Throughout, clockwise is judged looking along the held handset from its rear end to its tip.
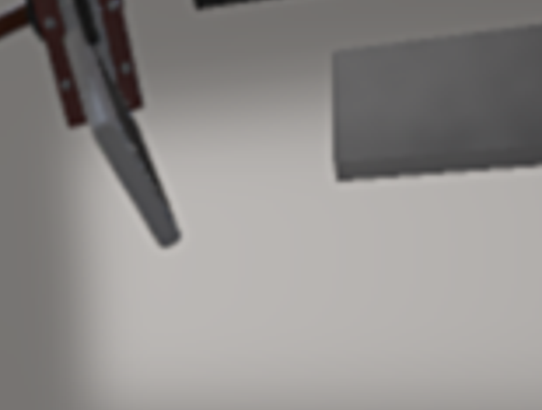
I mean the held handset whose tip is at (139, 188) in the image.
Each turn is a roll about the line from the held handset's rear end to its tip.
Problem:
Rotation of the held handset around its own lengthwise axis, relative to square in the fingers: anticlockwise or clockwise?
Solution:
clockwise

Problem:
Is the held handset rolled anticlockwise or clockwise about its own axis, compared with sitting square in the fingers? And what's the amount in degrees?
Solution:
15° clockwise
